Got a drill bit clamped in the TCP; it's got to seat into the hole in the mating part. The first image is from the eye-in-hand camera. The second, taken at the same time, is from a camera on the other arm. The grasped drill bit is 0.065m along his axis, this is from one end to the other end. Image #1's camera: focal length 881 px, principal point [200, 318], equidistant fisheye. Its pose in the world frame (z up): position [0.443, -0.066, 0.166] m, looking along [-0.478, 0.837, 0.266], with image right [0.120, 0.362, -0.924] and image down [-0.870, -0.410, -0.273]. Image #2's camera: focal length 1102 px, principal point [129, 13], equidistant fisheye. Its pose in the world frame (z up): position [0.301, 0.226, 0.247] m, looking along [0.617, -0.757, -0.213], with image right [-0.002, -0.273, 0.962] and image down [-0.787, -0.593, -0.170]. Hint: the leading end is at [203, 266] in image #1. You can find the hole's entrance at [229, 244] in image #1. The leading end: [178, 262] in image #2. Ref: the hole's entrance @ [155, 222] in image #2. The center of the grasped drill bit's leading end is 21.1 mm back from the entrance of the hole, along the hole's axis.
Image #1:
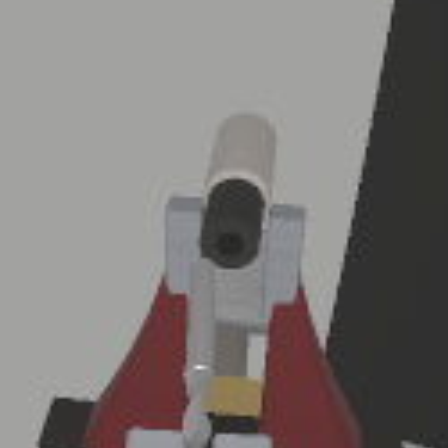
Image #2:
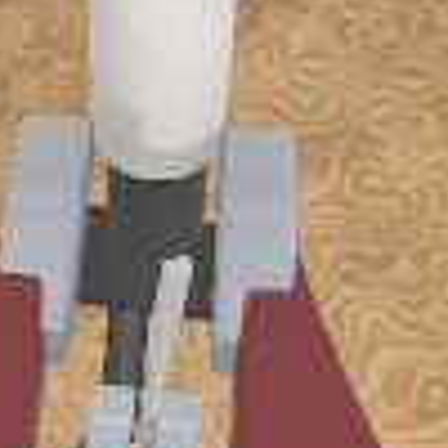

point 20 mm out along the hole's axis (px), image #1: [220, 300]
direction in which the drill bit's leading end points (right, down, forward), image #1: [0.02, -0.66, 0.75]
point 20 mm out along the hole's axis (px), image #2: [152, 303]
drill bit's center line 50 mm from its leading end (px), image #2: [144, 421]
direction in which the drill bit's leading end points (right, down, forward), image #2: [0.10, -0.77, -0.63]
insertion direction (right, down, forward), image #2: [0.00, -0.75, -0.67]
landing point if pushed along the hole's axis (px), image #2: [183, 175]
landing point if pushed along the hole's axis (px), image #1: [214, 208]

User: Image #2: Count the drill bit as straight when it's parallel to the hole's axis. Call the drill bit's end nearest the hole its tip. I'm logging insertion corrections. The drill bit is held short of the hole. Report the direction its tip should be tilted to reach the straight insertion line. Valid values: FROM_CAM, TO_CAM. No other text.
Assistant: TO_CAM

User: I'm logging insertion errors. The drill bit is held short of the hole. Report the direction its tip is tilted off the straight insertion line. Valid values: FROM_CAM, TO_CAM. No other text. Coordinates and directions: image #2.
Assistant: FROM_CAM

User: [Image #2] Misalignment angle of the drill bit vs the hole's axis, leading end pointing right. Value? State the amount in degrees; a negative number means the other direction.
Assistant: 5

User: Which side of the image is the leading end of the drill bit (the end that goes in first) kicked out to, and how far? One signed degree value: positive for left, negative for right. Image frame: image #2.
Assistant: -5°

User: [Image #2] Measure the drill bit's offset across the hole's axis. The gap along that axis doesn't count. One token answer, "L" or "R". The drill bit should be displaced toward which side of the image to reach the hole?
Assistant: L

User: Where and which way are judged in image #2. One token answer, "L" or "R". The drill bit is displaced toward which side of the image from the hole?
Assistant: R

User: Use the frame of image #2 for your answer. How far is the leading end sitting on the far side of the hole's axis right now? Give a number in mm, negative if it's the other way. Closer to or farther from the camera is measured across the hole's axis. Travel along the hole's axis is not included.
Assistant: 8

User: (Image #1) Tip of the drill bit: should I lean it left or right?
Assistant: Right.

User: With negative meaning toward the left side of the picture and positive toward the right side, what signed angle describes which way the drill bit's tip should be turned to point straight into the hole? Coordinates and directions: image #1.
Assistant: +5°
